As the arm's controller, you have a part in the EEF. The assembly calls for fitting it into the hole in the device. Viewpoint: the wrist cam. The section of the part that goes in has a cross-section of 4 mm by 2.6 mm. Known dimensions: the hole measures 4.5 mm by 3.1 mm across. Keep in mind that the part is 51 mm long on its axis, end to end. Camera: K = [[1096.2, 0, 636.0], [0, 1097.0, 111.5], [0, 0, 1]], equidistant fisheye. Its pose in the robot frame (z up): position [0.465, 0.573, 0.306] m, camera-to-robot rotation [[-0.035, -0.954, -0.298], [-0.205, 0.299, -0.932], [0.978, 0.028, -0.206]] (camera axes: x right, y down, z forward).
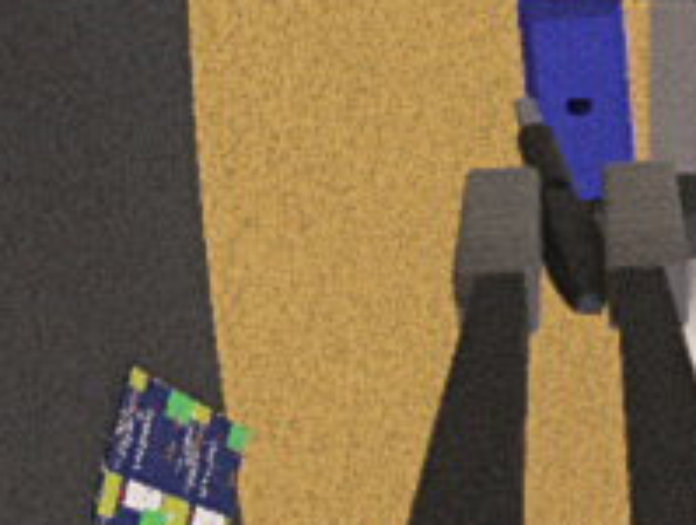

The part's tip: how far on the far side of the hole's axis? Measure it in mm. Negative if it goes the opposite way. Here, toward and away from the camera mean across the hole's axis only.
-4.0
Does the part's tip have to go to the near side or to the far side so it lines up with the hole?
far side
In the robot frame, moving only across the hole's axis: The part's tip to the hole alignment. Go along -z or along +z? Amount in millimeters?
+z, 8.5 mm
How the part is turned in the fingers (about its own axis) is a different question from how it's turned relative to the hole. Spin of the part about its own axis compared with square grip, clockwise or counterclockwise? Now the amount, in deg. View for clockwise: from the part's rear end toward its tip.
Can't tell exactly from this view: probably between 51° clockwise and 15° clockwise. A closer look or another angle would help.
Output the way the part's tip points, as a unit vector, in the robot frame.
[0.20, -0.88, -0.42]
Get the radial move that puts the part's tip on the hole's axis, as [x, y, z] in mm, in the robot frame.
[-4.1, -2.6, 8.5]
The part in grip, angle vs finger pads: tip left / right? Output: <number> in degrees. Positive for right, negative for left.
-11
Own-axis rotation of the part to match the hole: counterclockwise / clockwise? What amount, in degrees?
Unclear from this view: probably between 1° clockwise and 35° counterclockwise. I'd look again from closer, or from another side.
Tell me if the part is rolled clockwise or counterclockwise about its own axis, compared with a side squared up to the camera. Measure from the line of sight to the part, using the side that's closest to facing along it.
clockwise
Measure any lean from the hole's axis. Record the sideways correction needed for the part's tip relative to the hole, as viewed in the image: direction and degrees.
Right, 9°
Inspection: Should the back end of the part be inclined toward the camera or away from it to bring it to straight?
The back end should be inclined 12° toward the camera.
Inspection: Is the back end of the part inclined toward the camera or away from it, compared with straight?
The back end is inclined 12° away from the camera.
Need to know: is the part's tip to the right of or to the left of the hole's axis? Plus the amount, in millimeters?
left, 8.9 mm
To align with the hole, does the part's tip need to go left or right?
right
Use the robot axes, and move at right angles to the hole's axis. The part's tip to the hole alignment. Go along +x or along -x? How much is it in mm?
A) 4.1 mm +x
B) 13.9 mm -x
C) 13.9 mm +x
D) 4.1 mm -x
D
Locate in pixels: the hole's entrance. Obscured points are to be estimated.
(578, 106)
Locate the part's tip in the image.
(524, 104)
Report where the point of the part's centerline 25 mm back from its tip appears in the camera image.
(552, 188)
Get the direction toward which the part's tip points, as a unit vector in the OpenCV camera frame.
[-0.24, -0.47, 0.85]
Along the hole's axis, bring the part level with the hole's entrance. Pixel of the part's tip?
(525, 86)
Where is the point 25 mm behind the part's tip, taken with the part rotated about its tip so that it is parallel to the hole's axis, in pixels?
(523, 157)
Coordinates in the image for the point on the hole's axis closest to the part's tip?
(581, 125)
